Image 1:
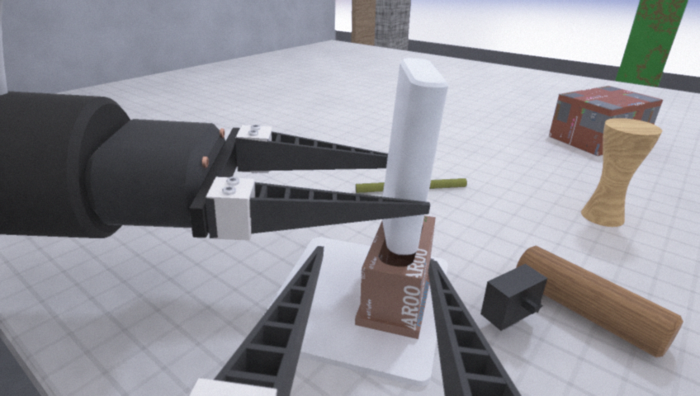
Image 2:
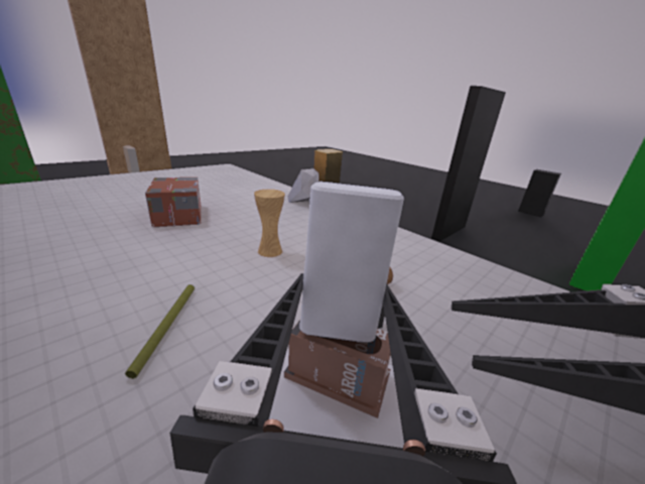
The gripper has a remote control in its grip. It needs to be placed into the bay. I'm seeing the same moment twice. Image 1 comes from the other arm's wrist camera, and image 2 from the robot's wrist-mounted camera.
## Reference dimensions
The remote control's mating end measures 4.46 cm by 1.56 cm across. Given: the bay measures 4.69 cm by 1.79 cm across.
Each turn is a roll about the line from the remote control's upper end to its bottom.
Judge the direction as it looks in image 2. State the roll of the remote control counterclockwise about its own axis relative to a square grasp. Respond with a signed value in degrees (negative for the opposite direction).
0
